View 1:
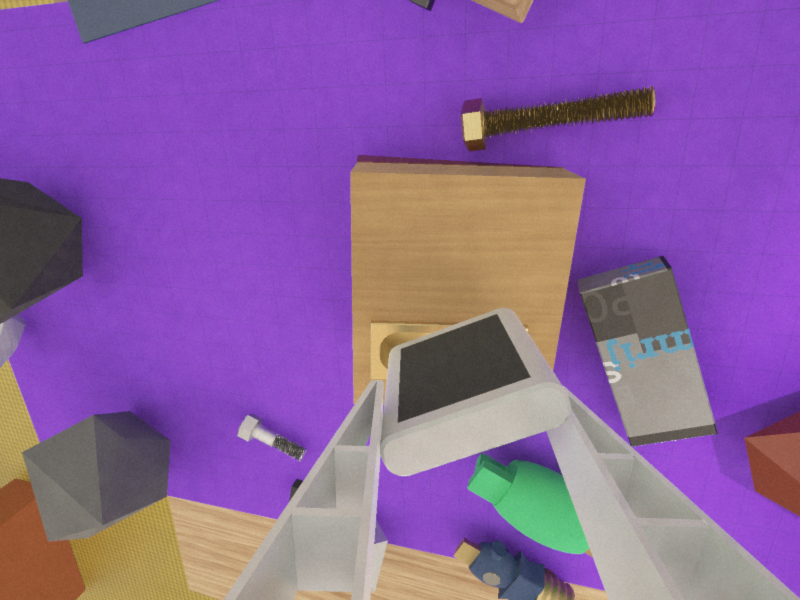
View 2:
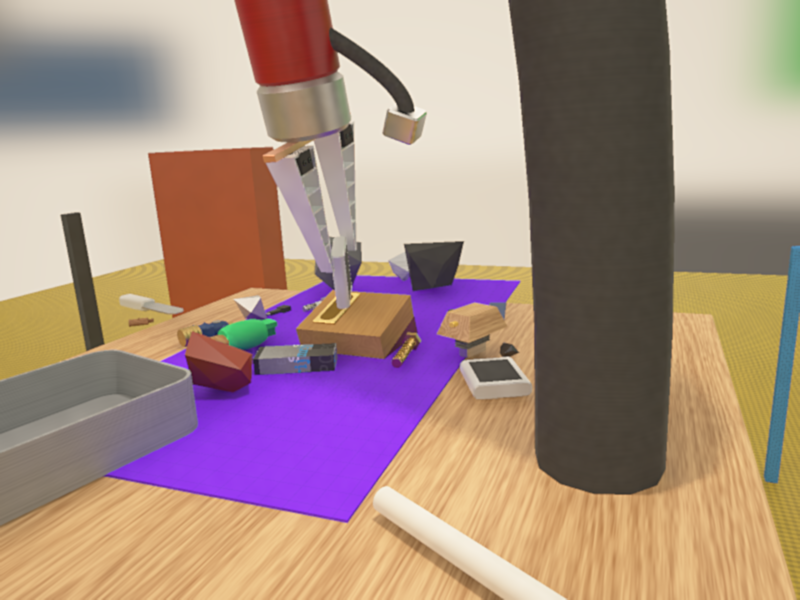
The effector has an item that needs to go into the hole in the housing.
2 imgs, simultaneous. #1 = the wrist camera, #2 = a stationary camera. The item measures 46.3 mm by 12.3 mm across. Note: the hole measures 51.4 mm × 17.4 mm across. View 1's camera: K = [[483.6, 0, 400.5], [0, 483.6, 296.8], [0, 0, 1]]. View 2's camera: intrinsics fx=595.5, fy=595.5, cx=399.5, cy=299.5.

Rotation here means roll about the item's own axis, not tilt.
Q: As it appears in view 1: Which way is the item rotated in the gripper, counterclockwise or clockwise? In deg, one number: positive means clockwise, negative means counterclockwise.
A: -23
